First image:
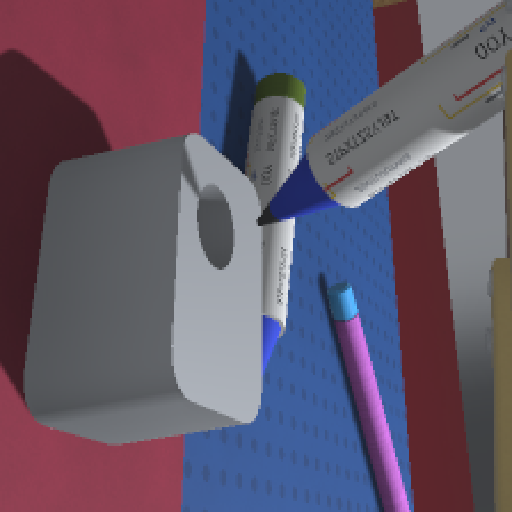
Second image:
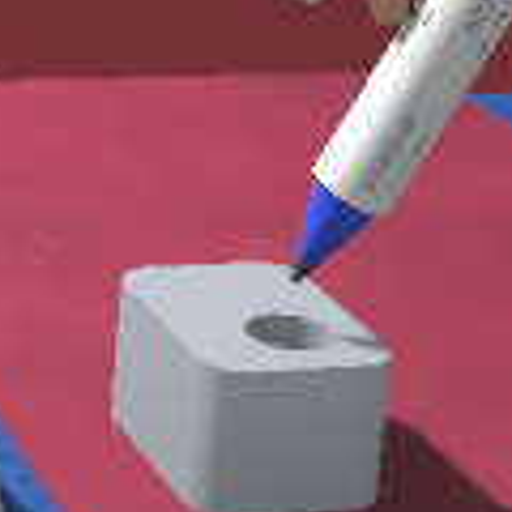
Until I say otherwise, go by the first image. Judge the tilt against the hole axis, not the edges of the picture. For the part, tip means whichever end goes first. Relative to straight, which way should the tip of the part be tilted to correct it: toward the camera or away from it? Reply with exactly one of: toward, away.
toward

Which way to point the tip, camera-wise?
Toward the camera.

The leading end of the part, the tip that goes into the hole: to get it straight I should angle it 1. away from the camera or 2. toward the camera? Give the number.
2

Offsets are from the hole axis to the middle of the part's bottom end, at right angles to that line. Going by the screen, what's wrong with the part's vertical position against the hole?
It's low

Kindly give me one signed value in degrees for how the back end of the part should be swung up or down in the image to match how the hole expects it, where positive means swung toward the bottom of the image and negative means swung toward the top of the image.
+19°
